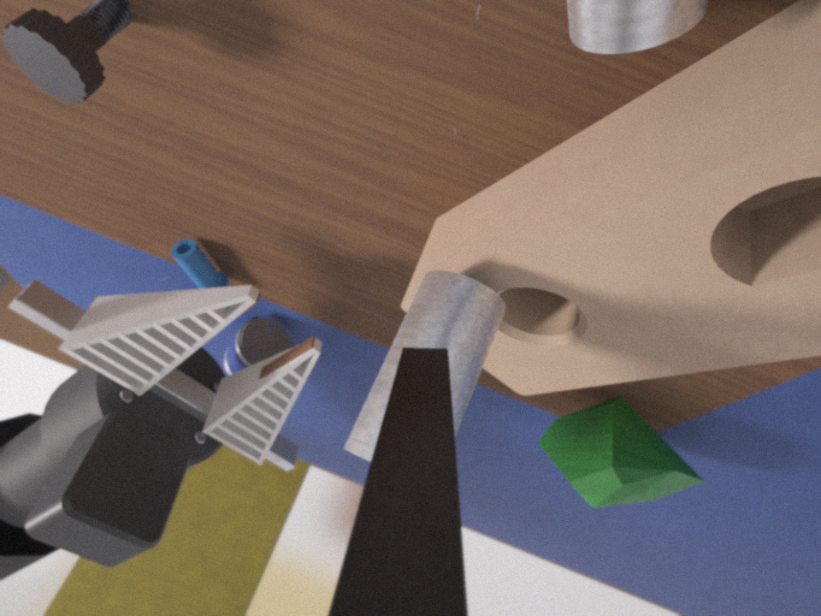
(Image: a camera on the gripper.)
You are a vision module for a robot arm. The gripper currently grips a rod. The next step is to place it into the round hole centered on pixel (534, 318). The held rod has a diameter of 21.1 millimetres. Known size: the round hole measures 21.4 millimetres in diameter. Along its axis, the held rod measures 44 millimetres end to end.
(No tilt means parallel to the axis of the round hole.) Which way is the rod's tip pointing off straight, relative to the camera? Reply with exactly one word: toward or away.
toward
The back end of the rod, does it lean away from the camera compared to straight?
Yes
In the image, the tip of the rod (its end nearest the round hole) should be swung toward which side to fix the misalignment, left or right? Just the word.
left
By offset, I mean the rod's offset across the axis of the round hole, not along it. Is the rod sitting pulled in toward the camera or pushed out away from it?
Pulled in toward the camera, 8.3 mm.
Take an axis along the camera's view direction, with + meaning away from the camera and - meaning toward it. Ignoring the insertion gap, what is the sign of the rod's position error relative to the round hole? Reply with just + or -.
-
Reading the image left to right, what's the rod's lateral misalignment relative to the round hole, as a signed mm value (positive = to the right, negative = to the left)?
-18.1 mm
